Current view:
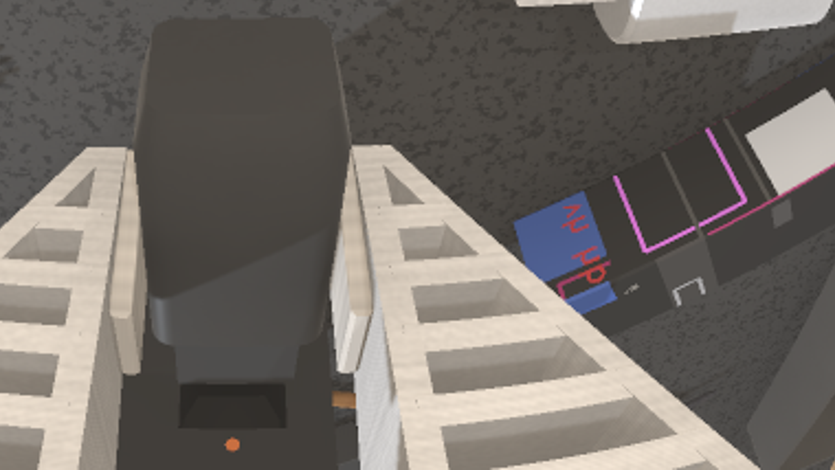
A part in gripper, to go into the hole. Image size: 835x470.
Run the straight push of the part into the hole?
Yes. It's lined up and straight, so guide it straight in.
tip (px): (235, 347)
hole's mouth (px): (232, 393)
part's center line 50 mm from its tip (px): (241, 96)
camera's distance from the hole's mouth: 14.0 cm
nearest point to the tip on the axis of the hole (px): (234, 347)
